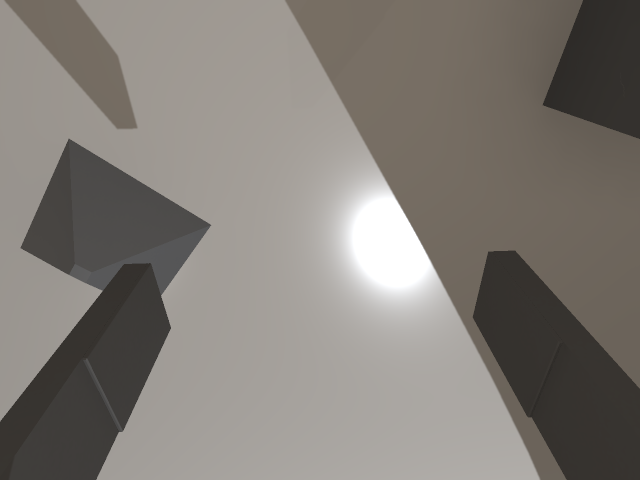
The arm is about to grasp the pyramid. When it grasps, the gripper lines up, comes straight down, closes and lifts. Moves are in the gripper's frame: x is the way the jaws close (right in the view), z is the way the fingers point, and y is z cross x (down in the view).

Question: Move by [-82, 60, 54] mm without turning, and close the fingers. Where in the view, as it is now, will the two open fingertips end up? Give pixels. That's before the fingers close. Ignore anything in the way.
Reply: [57, 331] and [233, 325]

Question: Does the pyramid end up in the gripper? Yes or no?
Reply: No

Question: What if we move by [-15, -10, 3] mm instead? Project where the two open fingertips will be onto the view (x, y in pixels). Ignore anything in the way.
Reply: [96, 261] and [422, 250]
